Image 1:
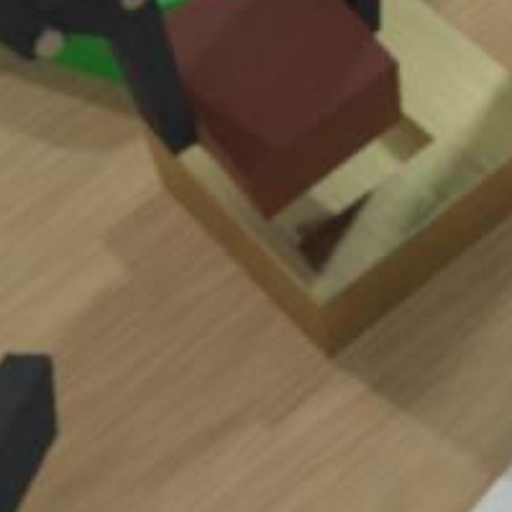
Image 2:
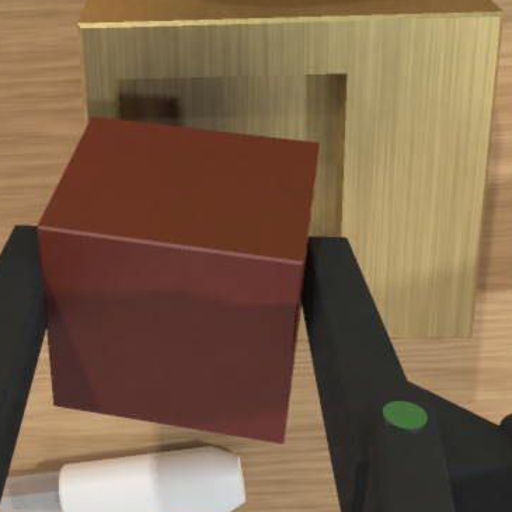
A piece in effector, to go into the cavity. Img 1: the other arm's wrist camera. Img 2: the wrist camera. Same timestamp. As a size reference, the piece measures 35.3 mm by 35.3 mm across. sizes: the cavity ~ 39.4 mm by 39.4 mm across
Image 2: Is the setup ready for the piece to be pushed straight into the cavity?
Not yet. Swing the piece's tail end 11° right and 11° closer to the camera, pivoting on its leading end. Roll it 4° counterclockwise, as seen from its tail end. Shift the piece 5.3 mm right. Then push it straight in.
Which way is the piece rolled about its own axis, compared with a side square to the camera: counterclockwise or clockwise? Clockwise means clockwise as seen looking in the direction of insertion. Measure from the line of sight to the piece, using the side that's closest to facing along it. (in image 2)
counterclockwise
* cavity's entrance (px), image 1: [309, 135]
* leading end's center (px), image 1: [283, 109]
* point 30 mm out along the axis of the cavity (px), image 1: [296, 45]
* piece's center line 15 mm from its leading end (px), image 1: [273, 79]
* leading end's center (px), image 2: [201, 218]
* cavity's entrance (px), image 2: [231, 182]
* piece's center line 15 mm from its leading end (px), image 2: [184, 279]
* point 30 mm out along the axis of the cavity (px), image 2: [237, 268]
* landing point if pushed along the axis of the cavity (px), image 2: [201, 182]
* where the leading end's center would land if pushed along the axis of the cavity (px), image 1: [290, 148]
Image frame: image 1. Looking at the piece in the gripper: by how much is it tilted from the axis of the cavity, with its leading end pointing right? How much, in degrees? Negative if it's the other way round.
+3
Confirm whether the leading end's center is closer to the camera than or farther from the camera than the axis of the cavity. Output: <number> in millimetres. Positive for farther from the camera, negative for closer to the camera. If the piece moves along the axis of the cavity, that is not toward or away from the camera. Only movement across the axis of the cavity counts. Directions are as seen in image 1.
-2.7
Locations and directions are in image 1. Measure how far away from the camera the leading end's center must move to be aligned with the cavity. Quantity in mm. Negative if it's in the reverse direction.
+2.7
